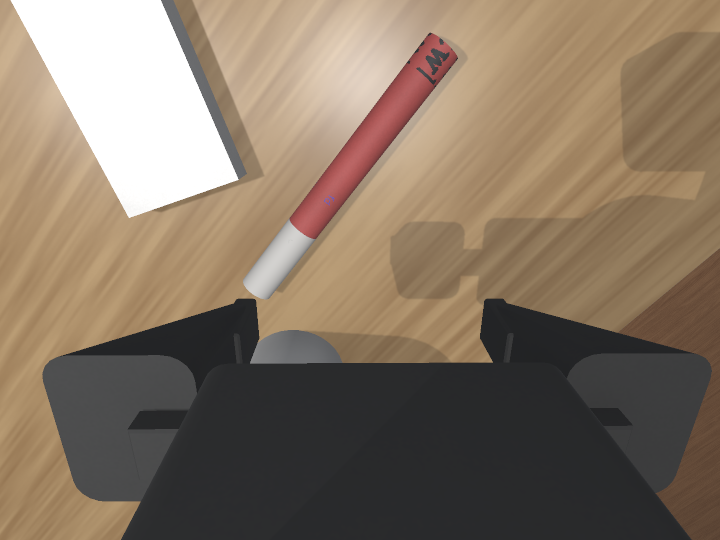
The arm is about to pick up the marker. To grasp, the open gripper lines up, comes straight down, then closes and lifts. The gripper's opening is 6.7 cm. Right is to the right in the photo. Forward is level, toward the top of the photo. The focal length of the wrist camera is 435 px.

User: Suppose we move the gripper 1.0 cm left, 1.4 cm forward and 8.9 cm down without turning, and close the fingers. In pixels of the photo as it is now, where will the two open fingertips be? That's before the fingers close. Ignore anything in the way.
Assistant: [271, 205] and [411, 206]

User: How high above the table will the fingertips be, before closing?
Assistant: 0.6 cm

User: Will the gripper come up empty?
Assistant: No
